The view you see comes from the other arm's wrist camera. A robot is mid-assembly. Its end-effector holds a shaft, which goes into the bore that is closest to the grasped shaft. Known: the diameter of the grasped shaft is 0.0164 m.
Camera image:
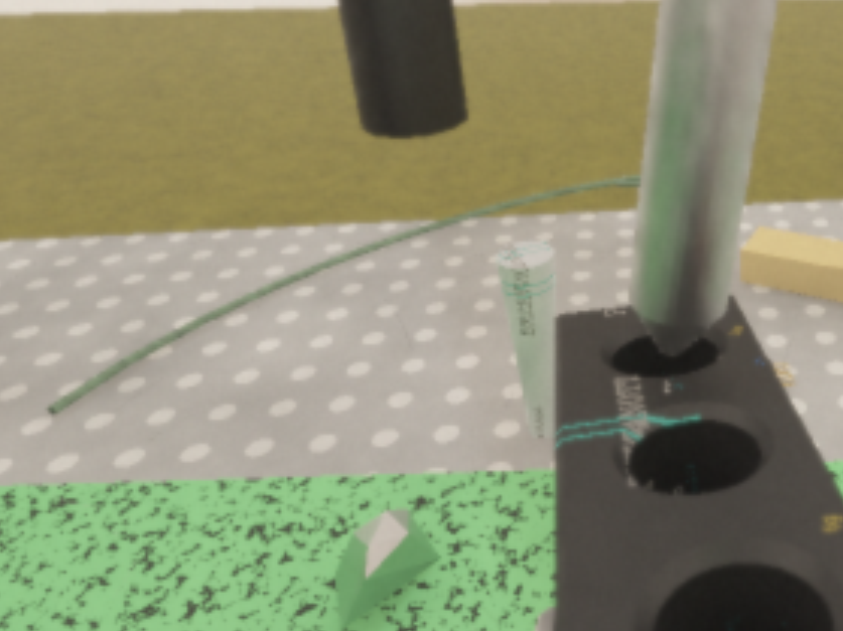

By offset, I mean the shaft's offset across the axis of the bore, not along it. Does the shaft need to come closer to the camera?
No.

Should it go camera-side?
No.

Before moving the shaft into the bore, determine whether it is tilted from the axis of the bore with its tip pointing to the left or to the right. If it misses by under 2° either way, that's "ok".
left

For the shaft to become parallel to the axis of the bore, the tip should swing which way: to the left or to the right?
right

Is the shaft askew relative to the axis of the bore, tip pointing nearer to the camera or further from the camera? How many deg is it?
10° further

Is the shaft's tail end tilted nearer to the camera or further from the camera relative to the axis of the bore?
nearer

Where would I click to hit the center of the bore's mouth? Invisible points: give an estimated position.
(664, 345)

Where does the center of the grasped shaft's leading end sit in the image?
(671, 347)

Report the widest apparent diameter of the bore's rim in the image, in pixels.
107

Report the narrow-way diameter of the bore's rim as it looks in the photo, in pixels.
48

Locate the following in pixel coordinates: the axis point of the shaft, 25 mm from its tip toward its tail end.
(689, 216)

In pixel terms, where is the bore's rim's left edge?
(610, 350)

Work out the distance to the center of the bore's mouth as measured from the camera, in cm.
14.4 cm

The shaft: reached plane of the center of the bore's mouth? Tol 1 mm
yes

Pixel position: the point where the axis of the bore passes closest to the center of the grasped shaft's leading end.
(664, 342)

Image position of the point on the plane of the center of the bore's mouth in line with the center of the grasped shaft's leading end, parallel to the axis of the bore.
(671, 351)

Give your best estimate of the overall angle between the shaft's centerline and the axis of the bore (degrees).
14
